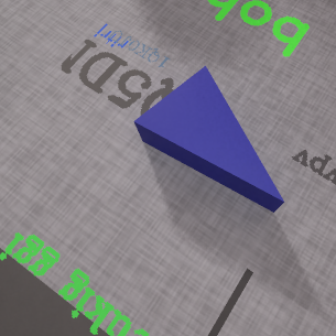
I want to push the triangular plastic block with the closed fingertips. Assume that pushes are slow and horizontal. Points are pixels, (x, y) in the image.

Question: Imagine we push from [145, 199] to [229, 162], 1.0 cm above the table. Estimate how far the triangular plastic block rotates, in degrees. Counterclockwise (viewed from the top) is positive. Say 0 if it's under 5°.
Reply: 28
